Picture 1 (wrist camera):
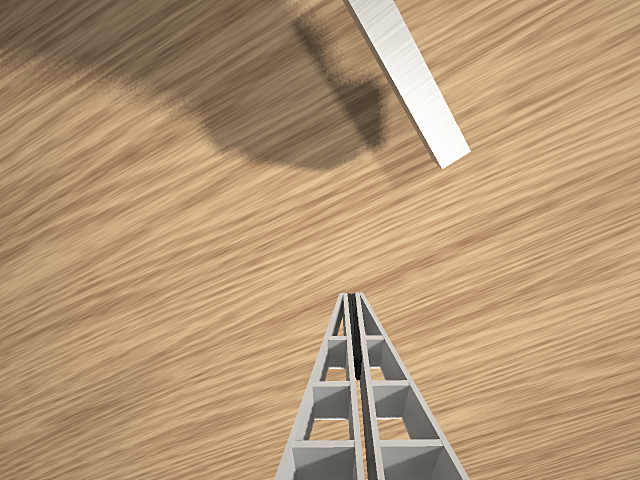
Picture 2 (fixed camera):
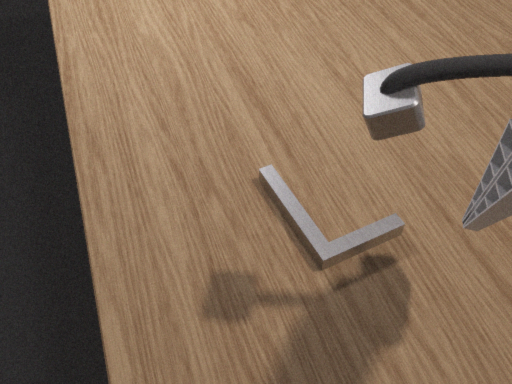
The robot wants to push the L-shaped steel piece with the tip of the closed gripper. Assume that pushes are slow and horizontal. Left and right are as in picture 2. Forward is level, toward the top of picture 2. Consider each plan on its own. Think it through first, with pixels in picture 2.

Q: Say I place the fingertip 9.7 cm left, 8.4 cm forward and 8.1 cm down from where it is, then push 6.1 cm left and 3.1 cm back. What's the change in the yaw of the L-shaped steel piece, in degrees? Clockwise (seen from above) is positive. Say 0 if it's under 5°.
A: Center of mass: (320, 222)
Path: (337, 209) to (283, 232)
Looking along the push, its line passes 0.6 cm right of the center of mass.
Pushing on the right turns it counterclockwise.
Answer: -7

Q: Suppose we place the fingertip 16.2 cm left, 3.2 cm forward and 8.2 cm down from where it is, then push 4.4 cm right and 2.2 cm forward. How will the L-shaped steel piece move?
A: Center of mass: (320, 222)
Path: (279, 249) to (320, 232)
Looking along the push, its line passes 1.1 cm right of the center of mass.
Pushing on the right turns it counterclockwise.
Answer: It slides, and turns counterclockwise by about 20° (seen from above).
